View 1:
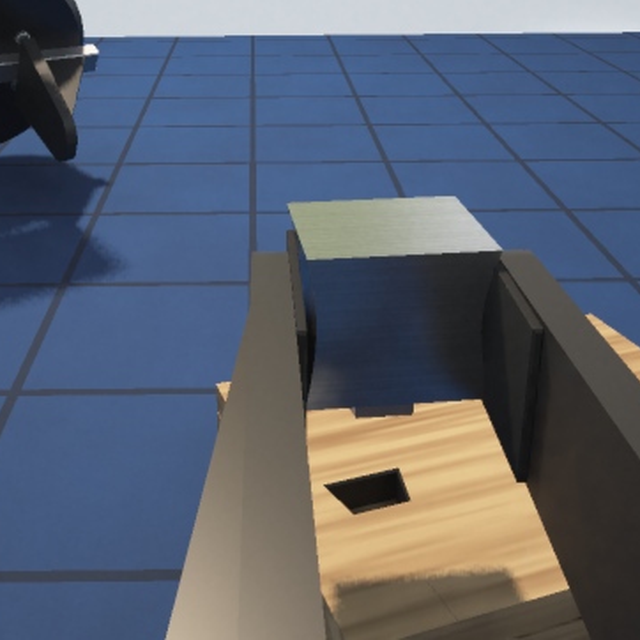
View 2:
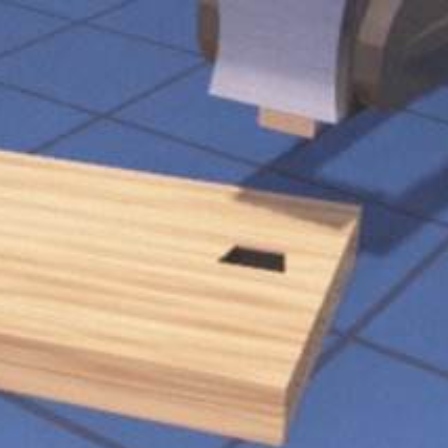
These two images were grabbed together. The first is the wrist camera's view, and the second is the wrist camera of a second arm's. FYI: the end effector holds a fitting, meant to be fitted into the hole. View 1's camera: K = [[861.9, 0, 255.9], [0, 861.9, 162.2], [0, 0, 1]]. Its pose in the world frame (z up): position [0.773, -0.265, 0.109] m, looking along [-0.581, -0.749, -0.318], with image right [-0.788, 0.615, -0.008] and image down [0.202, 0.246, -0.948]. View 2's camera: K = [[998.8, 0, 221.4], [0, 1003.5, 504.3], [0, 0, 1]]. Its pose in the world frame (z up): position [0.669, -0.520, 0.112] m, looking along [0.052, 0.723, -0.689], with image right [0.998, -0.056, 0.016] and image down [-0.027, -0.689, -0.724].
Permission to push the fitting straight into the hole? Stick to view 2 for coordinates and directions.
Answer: Not yet. Twist the fitting 12.5° anticlockwise, as seen from its top. Shift the fitting 5.6 mm to the left and 7.7 mm toward the viewer. Then guide it straight in.
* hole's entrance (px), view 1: (371, 491)
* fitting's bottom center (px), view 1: (379, 405)
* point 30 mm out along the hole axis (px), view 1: (378, 330)
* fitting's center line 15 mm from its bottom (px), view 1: (383, 313)
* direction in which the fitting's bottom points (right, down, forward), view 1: [0.01, 0.95, 0.32]
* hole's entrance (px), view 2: (255, 257)
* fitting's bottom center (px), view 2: (292, 126)
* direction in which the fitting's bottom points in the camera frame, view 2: [-0.02, 0.72, 0.69]
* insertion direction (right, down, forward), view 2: [-0.02, 0.72, 0.69]
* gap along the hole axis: 23.0 mm
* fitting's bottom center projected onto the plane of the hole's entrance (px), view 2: (285, 239)
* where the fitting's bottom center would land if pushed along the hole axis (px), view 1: (374, 533)
